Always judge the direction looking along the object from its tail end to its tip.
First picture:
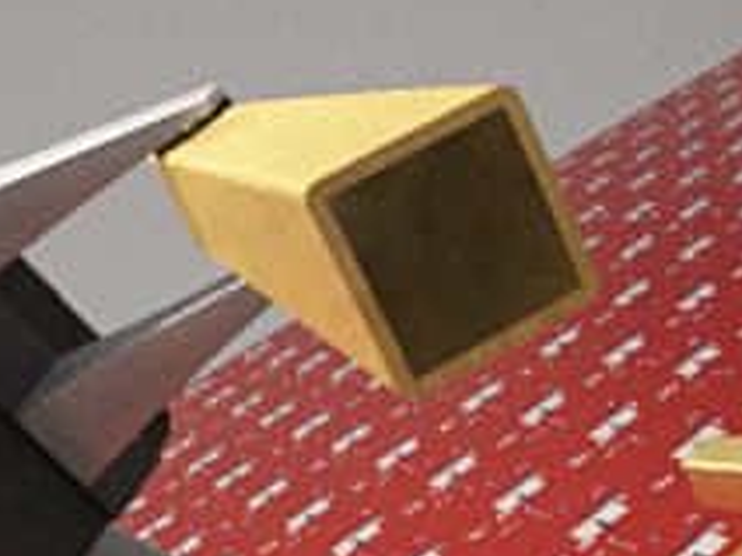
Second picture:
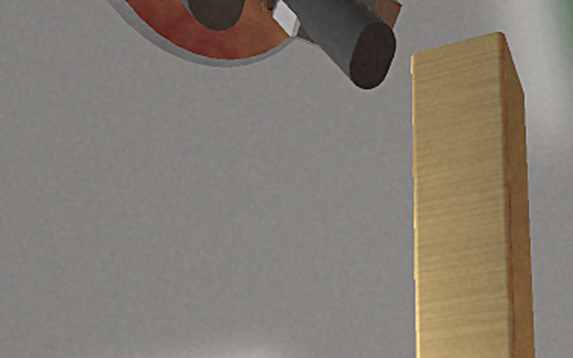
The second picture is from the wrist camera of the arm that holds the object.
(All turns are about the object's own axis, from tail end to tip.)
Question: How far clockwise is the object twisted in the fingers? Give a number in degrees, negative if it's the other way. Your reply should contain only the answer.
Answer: -14
